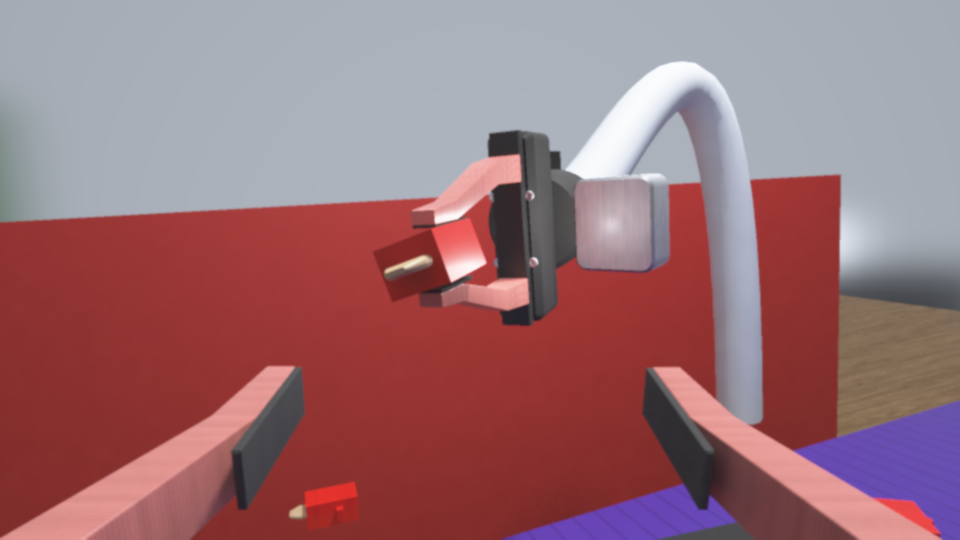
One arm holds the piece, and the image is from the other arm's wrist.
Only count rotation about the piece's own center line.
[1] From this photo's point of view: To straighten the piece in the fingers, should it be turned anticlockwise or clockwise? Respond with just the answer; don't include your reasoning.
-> Clockwise

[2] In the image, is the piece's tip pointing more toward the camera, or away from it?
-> Toward
